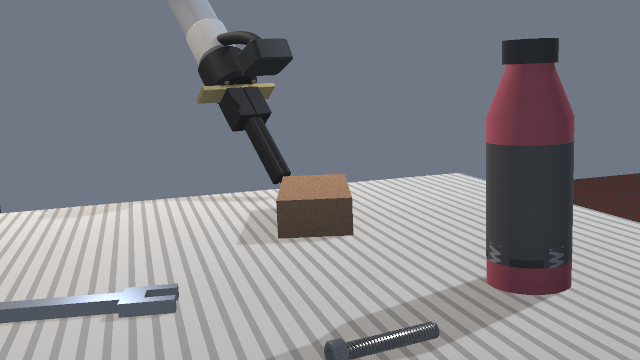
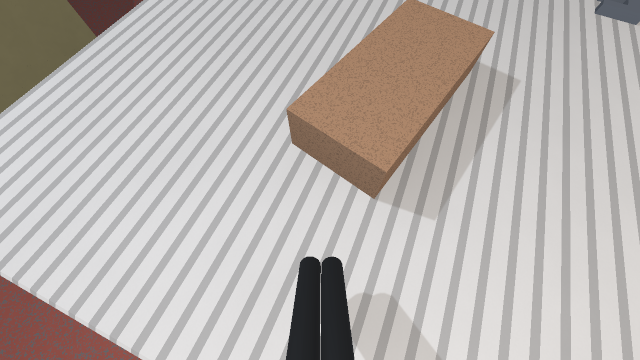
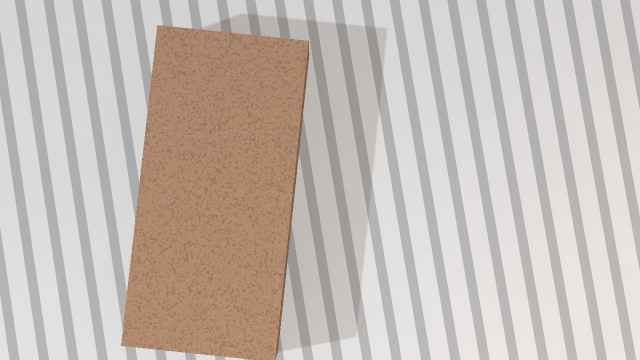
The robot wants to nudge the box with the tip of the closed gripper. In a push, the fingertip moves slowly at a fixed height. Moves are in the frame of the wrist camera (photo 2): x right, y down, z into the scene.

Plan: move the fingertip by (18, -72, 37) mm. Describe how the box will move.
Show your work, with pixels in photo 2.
The push goes from (320, 275) to (354, 118).
In photo 2, it goes mostly up.
The center of mass is at (393, 87). Projected to the push's height, it's at (395, 81).
The push's line passes left of the center of mass.
Pushing up, left of the center of mass, turns it clockwise.
Answer: It slides, and turns clockwise by about 5° (seen from above).

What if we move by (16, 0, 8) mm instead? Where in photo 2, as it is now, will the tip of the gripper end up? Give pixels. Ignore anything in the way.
(358, 268)

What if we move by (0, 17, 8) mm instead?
(320, 308)

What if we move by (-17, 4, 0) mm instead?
(279, 286)

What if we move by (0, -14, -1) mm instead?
(320, 240)
